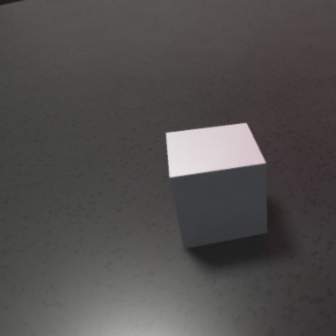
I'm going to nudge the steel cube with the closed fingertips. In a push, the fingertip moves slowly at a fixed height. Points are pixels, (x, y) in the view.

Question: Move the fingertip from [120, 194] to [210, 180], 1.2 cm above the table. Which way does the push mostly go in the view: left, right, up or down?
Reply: right

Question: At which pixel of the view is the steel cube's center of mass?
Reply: [216, 182]

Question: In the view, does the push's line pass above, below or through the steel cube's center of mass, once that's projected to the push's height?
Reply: Above it

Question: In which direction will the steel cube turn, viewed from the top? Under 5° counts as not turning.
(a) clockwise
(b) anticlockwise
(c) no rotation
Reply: a
